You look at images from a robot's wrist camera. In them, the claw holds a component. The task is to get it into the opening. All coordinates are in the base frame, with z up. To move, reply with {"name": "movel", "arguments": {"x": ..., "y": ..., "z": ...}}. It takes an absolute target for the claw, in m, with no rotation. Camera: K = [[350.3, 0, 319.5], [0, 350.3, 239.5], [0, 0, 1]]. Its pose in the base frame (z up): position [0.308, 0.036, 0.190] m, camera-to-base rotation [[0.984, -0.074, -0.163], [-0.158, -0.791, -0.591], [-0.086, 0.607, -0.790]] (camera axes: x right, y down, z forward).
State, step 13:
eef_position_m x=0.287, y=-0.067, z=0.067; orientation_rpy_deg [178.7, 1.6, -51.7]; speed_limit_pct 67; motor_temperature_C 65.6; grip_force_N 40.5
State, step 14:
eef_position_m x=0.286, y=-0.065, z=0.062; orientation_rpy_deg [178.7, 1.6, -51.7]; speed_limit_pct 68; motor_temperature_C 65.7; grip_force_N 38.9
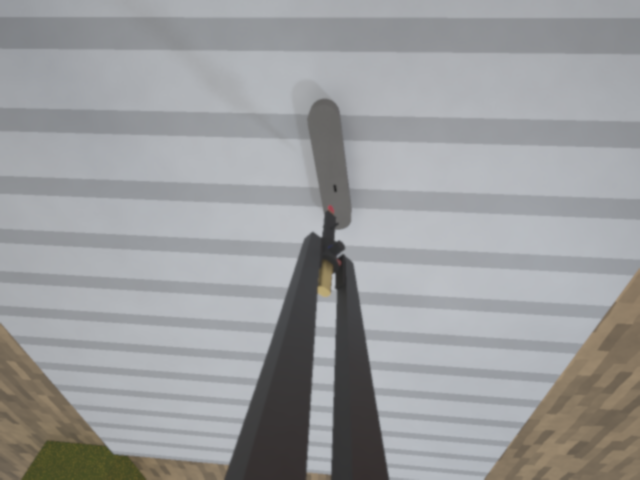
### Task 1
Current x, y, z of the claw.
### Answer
x=0.286, y=-0.065, z=0.062
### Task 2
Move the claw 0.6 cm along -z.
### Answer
{"name": "movel", "arguments": {"x": 0.286, "y": -0.065, "z": 0.056}}
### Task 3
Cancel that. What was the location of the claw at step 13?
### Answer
x=0.287, y=-0.067, z=0.067
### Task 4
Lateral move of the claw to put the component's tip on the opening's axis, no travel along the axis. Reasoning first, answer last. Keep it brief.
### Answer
Now at x=0.286, y=-0.065, z=0.062
Move by x=0.002, y=0.003, z=0.000
x: 0.286 + 0.002 = 0.288
y: -0.065 + 0.003 = -0.062
z: 0.062 + 0.000 = 0.062
=> {"name": "movel", "arguments": {"x": 0.288, "y": -0.062, "z": 0.062}}
